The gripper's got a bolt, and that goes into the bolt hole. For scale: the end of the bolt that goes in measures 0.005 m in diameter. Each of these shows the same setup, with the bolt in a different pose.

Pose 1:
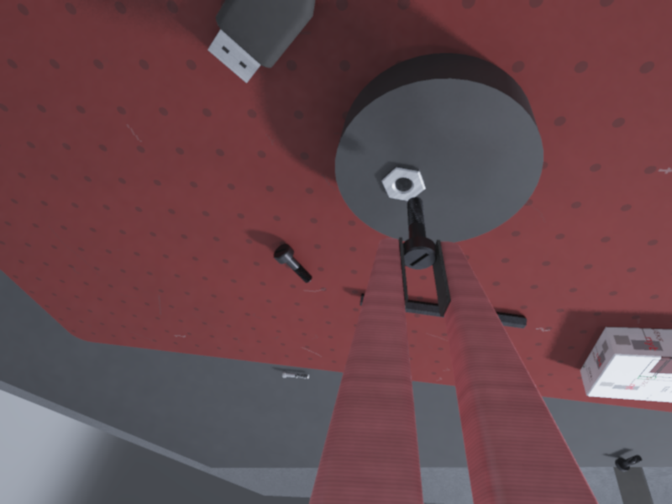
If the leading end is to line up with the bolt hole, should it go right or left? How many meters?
left, 0.004 m
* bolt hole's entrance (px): (403, 185)
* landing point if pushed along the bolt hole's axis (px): (415, 182)
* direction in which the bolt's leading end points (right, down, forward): [0.08, -0.75, 0.66]

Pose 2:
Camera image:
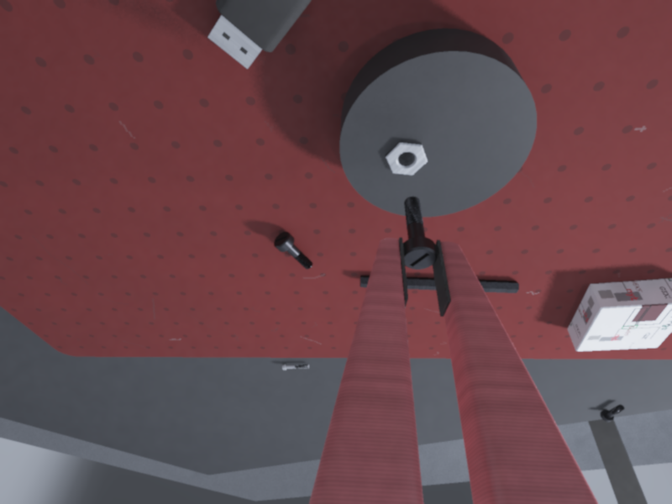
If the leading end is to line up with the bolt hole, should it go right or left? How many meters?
0.000 m
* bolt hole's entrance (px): (406, 160)
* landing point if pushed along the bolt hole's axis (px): (406, 160)
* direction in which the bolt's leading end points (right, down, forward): [0.04, -0.76, 0.65]

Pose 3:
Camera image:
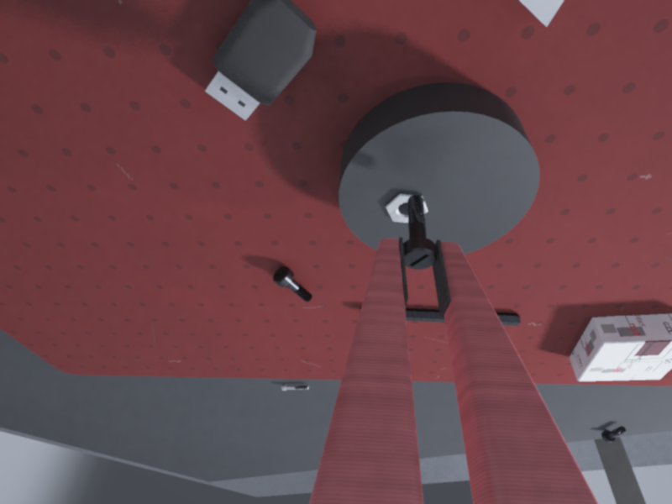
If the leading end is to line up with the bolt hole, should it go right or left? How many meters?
left, 0.003 m
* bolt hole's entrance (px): (406, 210)
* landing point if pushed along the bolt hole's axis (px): (413, 186)
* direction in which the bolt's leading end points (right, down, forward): [0.08, -0.78, 0.62]

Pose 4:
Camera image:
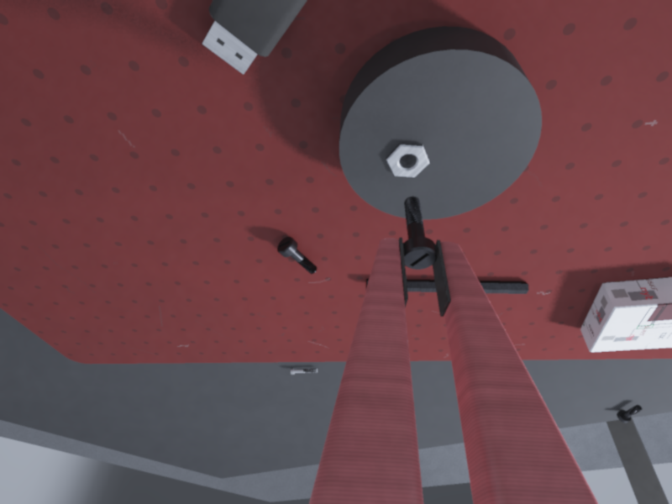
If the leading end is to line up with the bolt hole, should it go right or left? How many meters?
0.000 m
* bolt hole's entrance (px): (407, 162)
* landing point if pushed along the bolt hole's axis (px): (407, 165)
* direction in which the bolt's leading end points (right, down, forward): [0.04, -0.76, 0.65]

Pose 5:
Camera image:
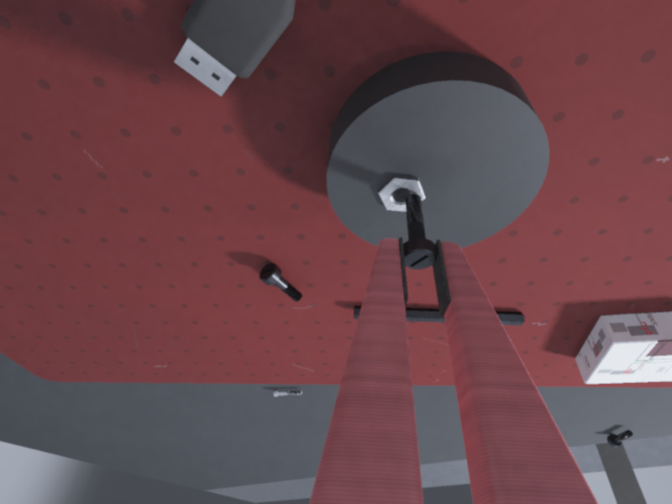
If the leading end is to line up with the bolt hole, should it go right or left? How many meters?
left, 0.003 m
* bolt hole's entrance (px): (401, 196)
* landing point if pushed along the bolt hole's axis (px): (413, 198)
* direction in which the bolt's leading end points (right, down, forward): [0.04, -0.80, 0.59]

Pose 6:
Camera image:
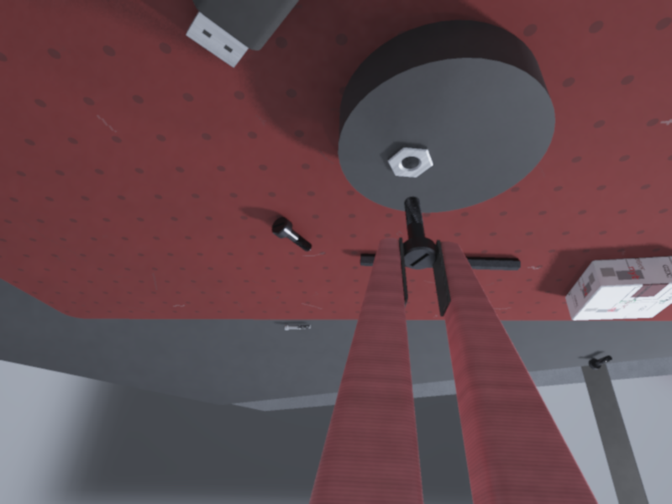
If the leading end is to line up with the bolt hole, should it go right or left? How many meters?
0.000 m
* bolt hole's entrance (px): (410, 164)
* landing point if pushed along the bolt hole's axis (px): (409, 169)
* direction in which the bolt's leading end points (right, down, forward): [0.04, -0.76, 0.65]

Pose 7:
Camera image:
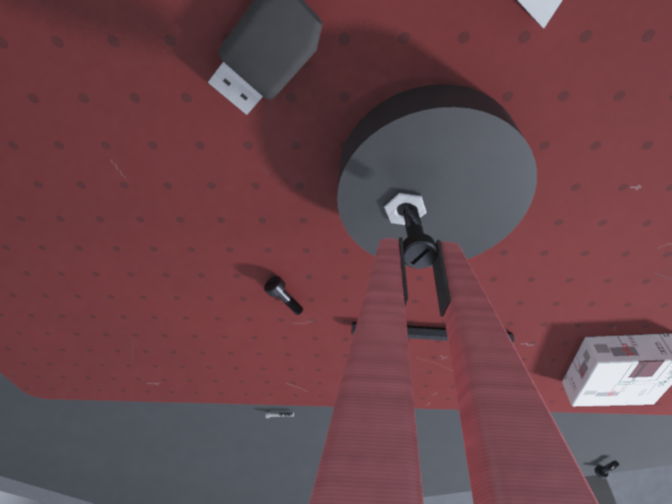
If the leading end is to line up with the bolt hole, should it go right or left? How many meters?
left, 0.002 m
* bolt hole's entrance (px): (405, 210)
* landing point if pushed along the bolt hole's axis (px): (408, 198)
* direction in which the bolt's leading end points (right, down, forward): [0.03, -0.61, 0.79]

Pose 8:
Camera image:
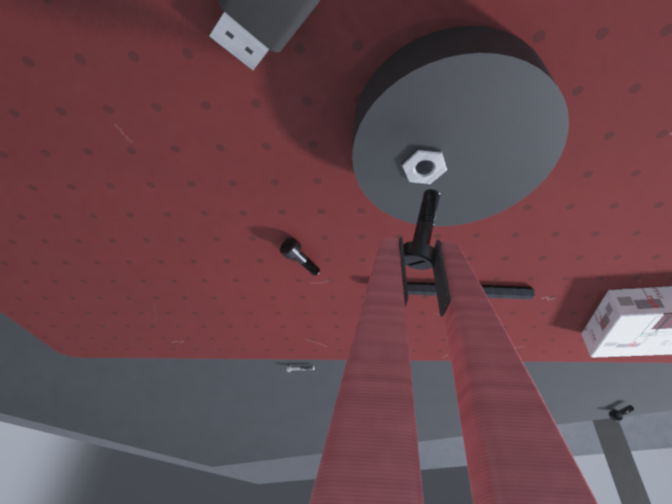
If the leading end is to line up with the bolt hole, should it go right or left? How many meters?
left, 0.001 m
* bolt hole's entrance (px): (424, 168)
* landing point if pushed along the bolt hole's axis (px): (427, 166)
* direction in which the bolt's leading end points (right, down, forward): [0.28, -0.88, 0.39]
